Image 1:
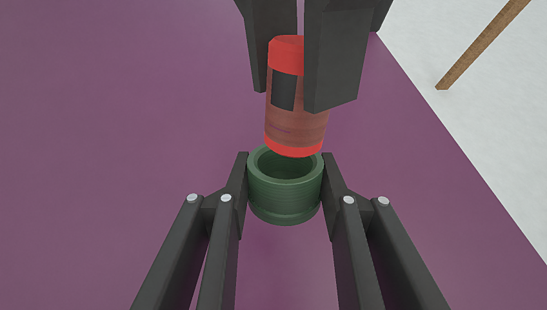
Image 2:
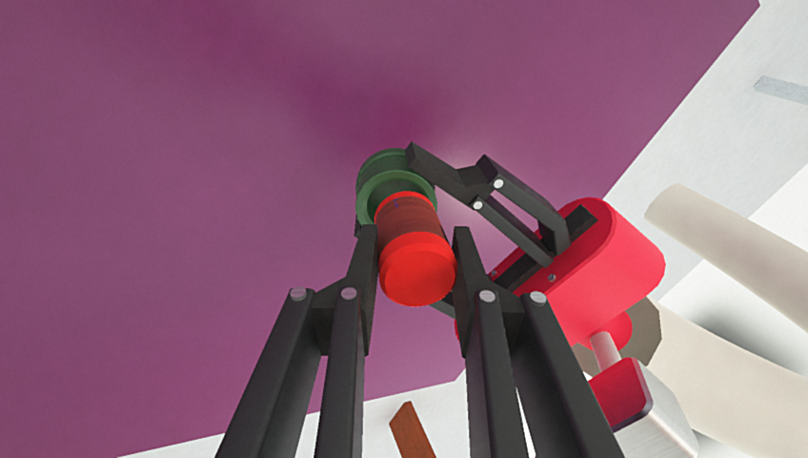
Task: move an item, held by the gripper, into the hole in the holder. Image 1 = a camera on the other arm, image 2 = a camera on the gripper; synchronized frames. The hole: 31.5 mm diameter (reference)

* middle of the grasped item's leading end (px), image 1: (292, 143)
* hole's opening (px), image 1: (285, 159)
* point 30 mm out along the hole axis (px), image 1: (286, 108)
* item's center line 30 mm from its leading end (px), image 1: (300, 86)
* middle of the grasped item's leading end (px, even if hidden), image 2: (404, 217)
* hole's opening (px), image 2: (396, 209)
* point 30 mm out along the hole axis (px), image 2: (398, 242)
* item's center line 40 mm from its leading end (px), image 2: (416, 266)
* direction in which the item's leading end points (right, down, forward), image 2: [-0.12, -0.52, 0.85]
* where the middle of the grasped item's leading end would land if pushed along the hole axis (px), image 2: (403, 206)
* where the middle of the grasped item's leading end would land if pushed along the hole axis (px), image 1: (291, 161)

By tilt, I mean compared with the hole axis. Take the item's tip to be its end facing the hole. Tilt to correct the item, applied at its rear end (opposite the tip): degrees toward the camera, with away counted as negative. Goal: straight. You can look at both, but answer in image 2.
-2.0°

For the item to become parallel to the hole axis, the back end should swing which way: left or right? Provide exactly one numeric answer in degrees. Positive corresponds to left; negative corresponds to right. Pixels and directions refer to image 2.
4.1

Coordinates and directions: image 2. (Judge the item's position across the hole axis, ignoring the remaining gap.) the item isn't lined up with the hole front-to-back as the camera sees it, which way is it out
forward, toward the camera

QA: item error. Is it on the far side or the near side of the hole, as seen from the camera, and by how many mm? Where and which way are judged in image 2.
Near side, 1.4 mm

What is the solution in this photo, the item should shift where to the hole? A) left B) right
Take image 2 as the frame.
A

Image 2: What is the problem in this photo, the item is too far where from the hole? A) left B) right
B

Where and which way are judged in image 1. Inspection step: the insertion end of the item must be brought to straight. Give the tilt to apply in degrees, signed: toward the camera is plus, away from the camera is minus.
1.6°

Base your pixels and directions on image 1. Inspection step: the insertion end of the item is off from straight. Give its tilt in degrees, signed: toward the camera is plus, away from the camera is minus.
-1.6°
